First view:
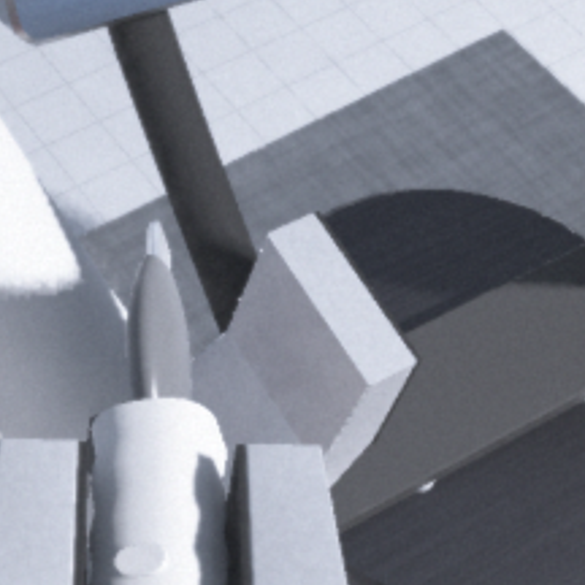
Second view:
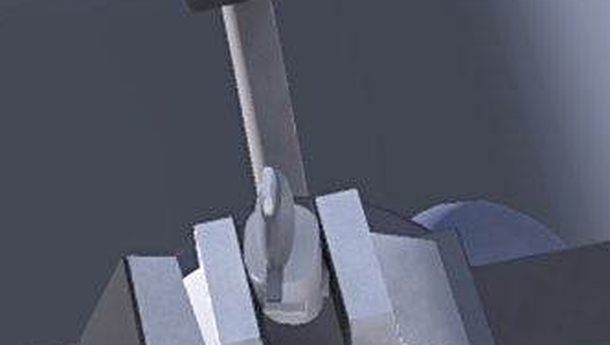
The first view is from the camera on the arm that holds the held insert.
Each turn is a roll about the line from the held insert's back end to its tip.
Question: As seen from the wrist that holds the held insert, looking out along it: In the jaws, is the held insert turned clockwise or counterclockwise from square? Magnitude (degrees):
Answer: Counterclockwise, 15°

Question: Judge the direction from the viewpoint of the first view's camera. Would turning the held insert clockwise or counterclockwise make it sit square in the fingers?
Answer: Clockwise

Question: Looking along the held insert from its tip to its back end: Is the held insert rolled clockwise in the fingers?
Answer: Yes

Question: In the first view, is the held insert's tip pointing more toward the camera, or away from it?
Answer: Away

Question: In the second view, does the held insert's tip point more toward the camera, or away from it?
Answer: Toward

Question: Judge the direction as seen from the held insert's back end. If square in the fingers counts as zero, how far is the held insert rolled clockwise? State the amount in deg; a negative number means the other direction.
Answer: -15
